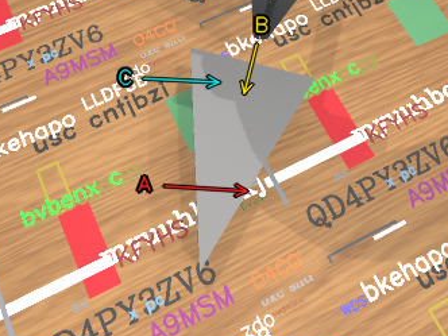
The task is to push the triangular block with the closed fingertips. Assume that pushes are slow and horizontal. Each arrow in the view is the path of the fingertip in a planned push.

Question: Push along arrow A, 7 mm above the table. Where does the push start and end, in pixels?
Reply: From [164, 185] to [246, 191]

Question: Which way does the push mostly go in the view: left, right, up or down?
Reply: right

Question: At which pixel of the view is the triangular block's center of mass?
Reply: [232, 138]

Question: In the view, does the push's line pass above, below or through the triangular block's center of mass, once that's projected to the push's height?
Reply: Below it

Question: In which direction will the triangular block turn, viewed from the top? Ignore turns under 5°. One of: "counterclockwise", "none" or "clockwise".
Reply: counterclockwise
